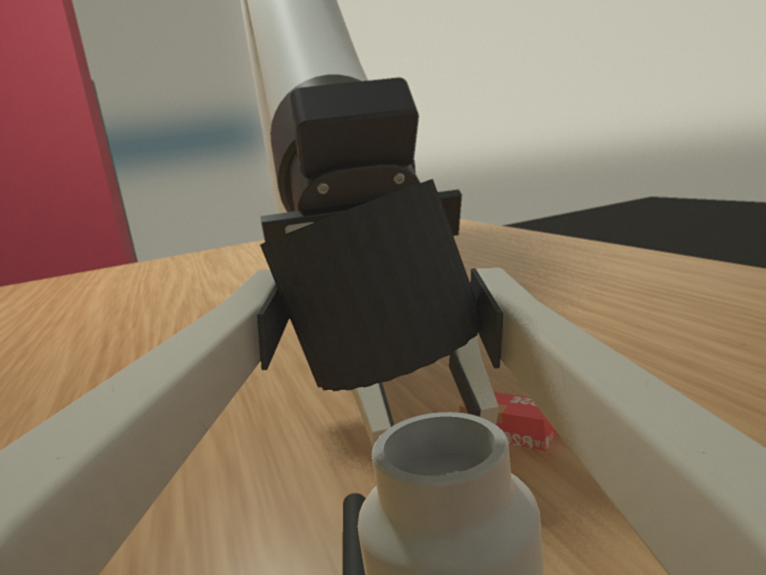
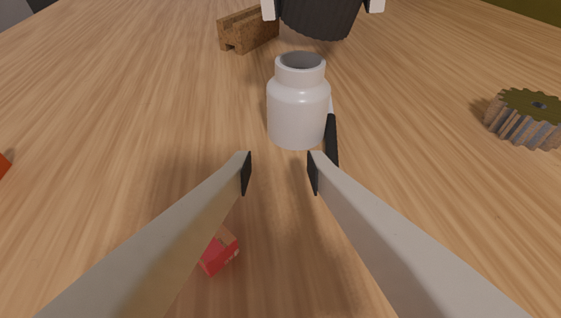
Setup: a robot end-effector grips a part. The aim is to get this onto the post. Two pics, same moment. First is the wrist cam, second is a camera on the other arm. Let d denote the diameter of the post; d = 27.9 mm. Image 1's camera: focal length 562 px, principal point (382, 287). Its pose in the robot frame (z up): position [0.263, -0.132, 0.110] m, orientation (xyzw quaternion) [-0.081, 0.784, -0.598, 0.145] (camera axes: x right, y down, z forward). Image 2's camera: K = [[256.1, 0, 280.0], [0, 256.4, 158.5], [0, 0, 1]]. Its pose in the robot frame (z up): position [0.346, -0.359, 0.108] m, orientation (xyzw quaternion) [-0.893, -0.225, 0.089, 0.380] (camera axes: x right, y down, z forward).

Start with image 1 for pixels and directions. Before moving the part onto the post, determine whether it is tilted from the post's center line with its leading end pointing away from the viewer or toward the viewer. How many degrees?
Toward, 6 degrees

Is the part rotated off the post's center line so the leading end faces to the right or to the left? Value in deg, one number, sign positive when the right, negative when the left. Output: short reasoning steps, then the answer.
Leading end at (399, 350)
20 mm back along its center line: (363, 256)
If it were straight, that would be at (386, 252)
The difference has a component of 23.6 px to the left
At about 5.16 px/mm, that's 23.6 / 5.16 = 4.6 mm
Its tail end leans asin(4.6 / 20) = 13° that way, so its leading end points to the right
Final answer: +13

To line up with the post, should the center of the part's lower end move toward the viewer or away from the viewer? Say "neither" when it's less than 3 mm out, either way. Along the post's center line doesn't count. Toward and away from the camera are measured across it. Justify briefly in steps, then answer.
Image 1: leading end at (399, 350), post at (438, 443)
Image 2: leading end at (314, 21), post at (300, 59)
Let g be the gap along the axis, d the offset away from image 1's camera, and s the offset to the right in image 1
s ≈ -5.6 mm
In image 1 it looks 18.6 mm out along the axis: 0.87 g + 0.5 d + 0.01 s = 18.6
In image 2 it looks 17.5 mm out along the axis: 0.92 g - 0.38 d + 0.04 s = 17.5
Solving: g = 20.2 mm, d = 2.2 mm
Final answer: neither

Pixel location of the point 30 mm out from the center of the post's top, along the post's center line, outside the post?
(422, 303)

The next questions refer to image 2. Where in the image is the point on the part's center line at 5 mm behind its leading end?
(317, 10)

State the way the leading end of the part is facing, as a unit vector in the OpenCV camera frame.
[-0.22, 0.60, 0.77]

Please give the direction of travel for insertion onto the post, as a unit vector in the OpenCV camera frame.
[-0.01, 0.72, 0.69]

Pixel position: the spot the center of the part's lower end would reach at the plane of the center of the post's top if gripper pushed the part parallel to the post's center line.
(310, 62)

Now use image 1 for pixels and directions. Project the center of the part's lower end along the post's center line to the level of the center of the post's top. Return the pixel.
(411, 440)

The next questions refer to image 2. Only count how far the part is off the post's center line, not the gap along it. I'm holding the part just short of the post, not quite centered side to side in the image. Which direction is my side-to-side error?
Rightward.

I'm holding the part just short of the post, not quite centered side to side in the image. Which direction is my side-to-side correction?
Leftward.

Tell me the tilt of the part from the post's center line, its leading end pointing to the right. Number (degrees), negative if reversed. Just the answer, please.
-13

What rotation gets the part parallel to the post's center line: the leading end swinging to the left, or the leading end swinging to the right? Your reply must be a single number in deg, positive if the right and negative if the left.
+13
